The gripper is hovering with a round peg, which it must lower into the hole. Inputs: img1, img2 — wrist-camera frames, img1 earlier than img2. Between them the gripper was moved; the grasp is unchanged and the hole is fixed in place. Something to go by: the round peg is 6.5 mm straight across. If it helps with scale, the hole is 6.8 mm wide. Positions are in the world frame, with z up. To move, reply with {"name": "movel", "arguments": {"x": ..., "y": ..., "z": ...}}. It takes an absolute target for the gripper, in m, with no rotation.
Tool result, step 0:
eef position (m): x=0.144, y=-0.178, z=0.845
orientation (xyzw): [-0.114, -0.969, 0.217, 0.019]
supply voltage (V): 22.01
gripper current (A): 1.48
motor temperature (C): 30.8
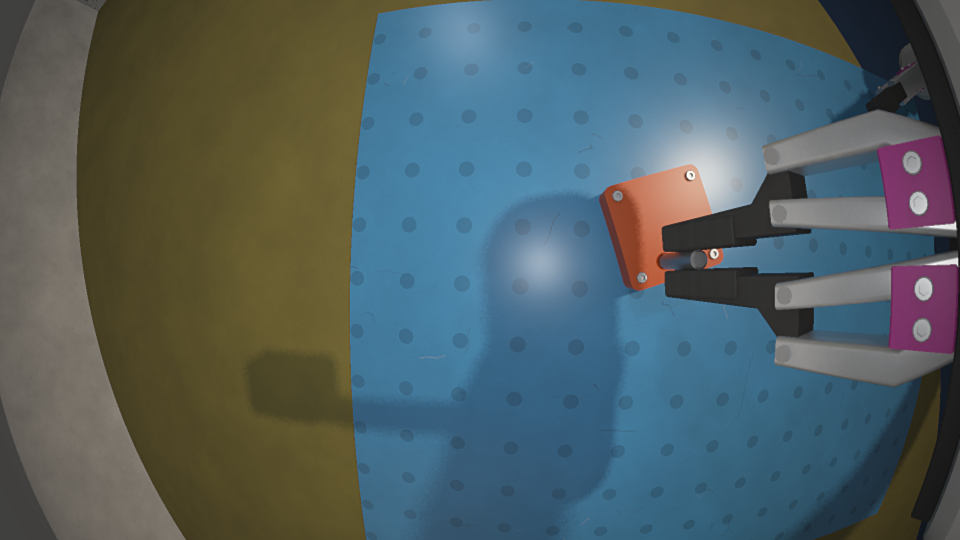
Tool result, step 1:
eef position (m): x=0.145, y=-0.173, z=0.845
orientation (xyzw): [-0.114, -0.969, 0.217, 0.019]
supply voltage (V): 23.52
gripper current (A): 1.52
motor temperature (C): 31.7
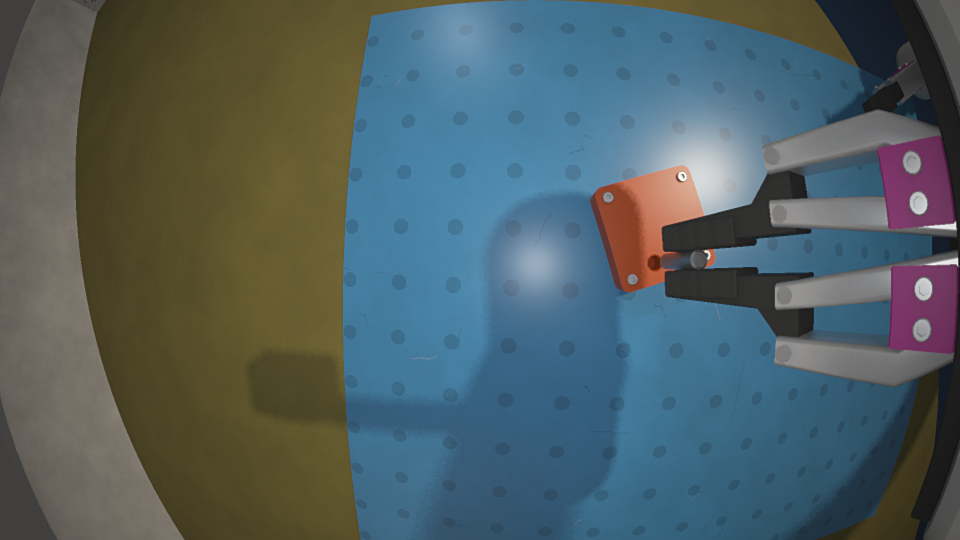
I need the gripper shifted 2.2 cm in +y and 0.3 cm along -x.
{"name": "movel", "arguments": {"x": 0.142, "y": -0.151, "z": 0.845}}

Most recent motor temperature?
31.7 C

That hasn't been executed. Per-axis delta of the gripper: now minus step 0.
x=0.001, y=0.005, z=0.000

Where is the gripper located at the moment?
x=0.145, y=-0.173, z=0.845
